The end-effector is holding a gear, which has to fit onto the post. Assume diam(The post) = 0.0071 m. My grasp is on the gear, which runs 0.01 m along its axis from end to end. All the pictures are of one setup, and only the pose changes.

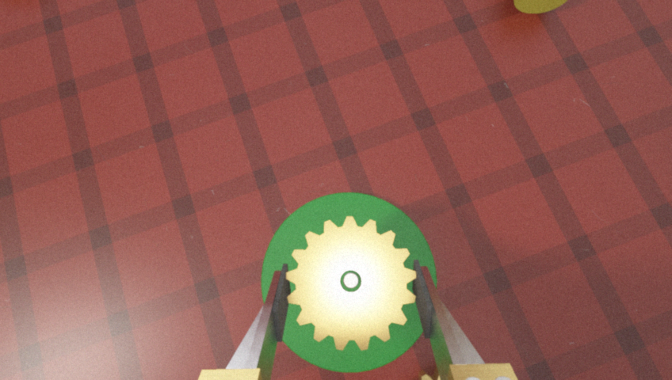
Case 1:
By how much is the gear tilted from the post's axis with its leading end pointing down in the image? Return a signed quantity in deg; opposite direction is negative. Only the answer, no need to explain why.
0
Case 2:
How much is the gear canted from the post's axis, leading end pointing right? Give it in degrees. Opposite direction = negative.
0
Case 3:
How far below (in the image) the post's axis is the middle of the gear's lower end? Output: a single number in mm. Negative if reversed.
0.0
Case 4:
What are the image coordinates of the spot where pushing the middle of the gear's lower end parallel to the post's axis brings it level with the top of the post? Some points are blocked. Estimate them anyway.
[350, 280]
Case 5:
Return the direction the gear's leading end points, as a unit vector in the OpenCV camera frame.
[0.04, 0.22, 0.97]

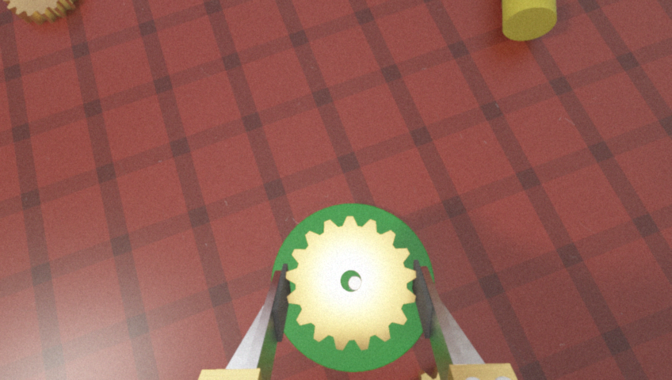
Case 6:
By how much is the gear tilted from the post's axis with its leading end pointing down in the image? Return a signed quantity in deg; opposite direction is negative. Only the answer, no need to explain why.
-2
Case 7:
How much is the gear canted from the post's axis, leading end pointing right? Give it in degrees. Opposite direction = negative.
-1
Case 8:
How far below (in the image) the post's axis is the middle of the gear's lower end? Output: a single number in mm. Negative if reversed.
-0.1
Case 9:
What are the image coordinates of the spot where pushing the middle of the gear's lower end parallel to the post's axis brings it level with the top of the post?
[350, 282]
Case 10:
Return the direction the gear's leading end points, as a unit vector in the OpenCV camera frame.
[0.02, 0.24, 0.97]

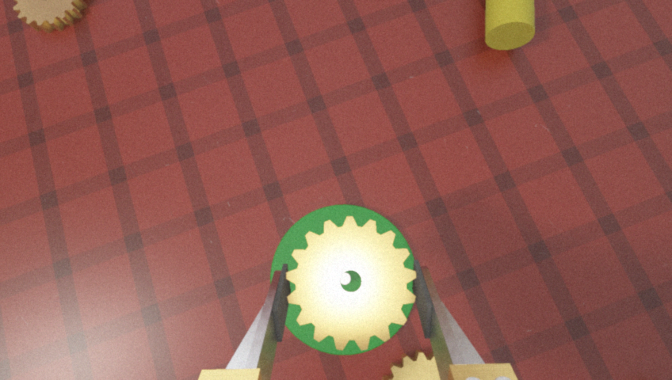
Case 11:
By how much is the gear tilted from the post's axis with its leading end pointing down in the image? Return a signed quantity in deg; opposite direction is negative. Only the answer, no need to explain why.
0
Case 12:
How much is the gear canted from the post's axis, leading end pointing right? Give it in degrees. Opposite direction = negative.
0
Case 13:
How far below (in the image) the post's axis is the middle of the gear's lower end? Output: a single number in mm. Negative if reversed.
+0.6
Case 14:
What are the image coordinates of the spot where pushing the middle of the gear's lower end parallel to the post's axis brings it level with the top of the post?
[350, 279]
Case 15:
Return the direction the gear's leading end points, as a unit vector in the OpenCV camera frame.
[0.04, 0.22, 0.97]

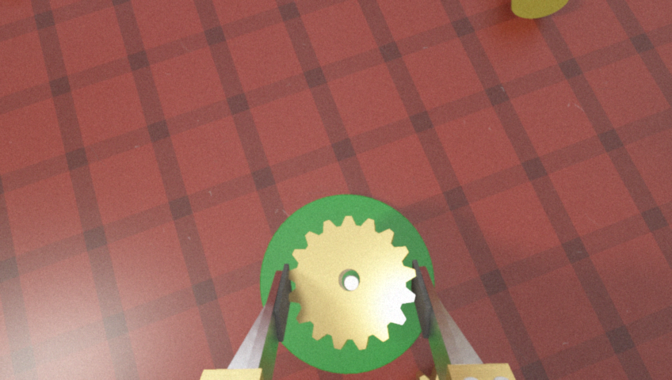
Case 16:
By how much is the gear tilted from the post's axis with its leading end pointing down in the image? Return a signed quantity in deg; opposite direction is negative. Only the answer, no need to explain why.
+4
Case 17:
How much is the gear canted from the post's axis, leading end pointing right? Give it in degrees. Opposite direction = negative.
+9
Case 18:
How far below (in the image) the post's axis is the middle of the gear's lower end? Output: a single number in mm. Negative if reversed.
-1.3
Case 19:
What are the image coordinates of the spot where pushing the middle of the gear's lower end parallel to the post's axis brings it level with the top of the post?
[351, 280]
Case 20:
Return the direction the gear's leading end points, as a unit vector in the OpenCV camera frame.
[0.17, 0.28, 0.95]

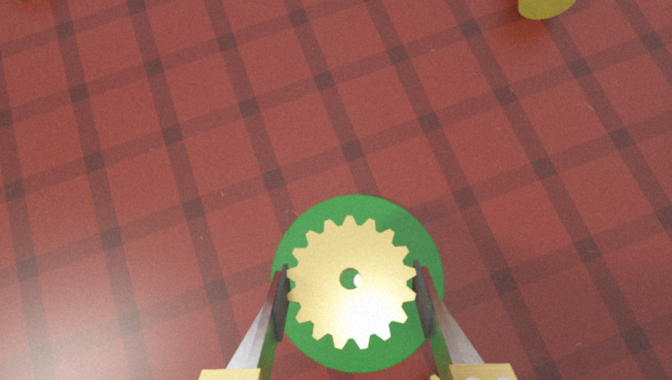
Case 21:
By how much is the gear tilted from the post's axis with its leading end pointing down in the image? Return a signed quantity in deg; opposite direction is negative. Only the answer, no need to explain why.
+6
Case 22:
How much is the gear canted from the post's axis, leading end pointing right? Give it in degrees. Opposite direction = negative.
+2
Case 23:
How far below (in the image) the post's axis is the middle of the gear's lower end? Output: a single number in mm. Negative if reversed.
+0.2
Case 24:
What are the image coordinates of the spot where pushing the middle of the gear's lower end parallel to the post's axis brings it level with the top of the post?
[351, 281]
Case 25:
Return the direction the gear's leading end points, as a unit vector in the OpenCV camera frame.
[0.07, 0.34, 0.94]

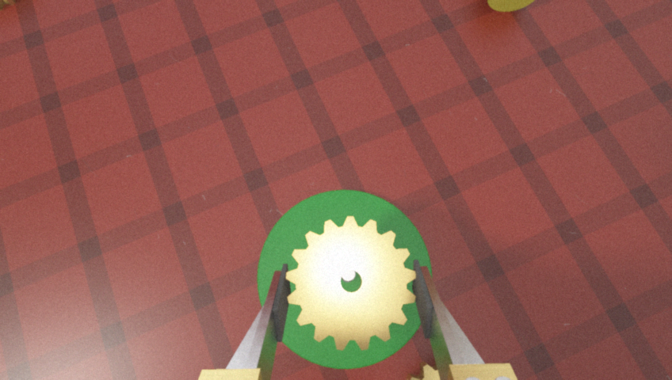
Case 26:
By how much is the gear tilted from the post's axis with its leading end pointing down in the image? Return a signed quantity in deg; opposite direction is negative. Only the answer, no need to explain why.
-2
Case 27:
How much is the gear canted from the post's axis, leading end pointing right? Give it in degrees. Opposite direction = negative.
-1
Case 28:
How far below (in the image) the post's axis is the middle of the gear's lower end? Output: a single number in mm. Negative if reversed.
+3.5
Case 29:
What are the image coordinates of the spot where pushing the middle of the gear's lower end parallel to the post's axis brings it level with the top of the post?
[349, 281]
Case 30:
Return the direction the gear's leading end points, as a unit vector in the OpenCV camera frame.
[0.00, 0.22, 0.98]

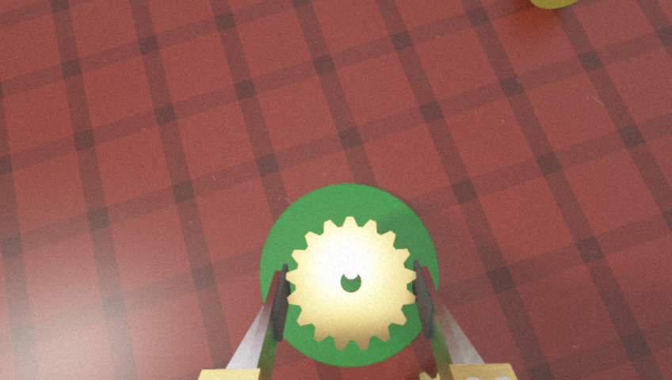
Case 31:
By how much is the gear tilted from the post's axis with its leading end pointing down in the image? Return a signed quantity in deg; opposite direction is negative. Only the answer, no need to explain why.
-2
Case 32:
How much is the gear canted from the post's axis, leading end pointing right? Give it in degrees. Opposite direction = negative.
-1
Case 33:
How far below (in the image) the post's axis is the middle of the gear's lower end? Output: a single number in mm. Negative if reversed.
+3.8
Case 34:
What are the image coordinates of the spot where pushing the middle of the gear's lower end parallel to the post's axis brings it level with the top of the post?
[350, 280]
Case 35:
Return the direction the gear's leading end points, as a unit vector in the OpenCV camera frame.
[0.02, 0.20, 0.98]

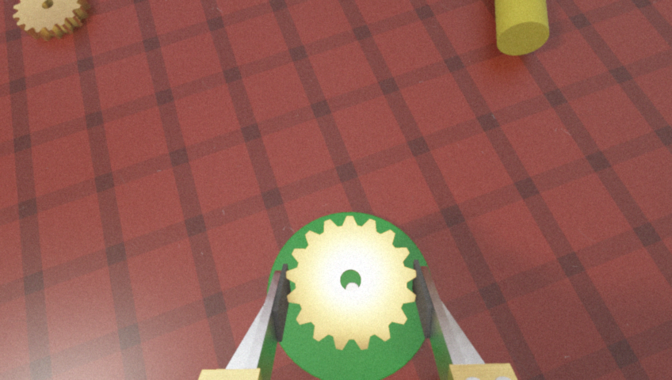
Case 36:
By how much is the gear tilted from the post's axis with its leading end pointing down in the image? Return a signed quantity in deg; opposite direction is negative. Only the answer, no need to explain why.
-4
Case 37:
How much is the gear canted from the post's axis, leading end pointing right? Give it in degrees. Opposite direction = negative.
0
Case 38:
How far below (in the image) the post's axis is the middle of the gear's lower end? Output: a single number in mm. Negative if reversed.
-1.5
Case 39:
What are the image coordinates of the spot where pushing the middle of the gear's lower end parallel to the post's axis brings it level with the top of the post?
[350, 286]
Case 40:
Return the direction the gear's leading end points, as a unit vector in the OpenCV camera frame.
[0.04, 0.27, 0.96]
